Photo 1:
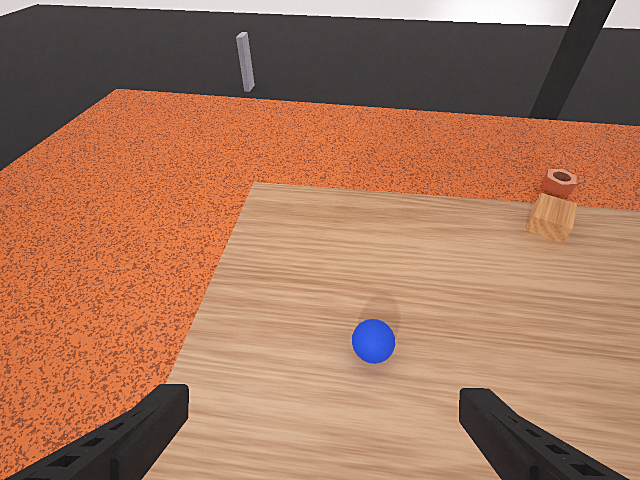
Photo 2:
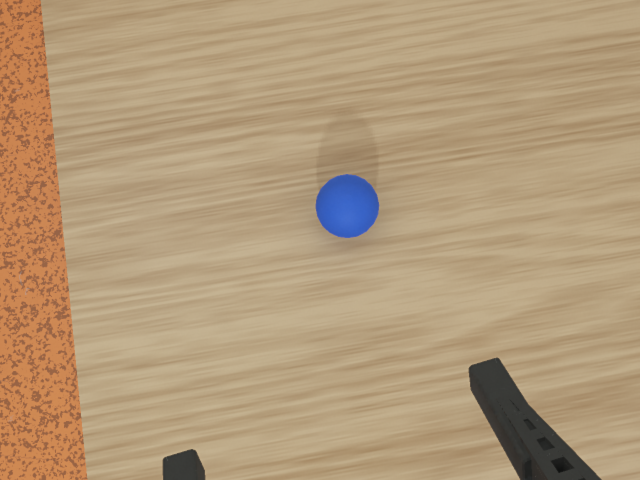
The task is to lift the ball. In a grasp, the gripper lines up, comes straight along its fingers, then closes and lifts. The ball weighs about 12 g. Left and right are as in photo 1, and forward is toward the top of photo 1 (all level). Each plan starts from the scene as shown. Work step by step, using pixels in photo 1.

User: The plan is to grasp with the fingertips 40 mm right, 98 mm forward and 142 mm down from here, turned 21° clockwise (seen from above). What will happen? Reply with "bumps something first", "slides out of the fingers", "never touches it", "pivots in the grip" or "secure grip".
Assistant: Open fingertips: (322, 325) and (426, 363)
Their height above the table: 11 mm
Way in: clear.
The fingers overlap it by 22 mm from their tips.
Width at the pads: 33 mm
Once gripped, the pads press on it head-on.
Weight: about 12 g
Center of mass: (373, 340)
The pads can hold that.
Answer: secure grip

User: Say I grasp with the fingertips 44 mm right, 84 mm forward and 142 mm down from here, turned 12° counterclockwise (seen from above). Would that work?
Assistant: Open fingertips: (323, 371) and (431, 350)
Their height above the table: 12 mm
Way in: clear.
The fingers overlap it by 7 mm from their tips.
They meet a corner or a slope.
That's too steep for friction to hold.
Answer: No
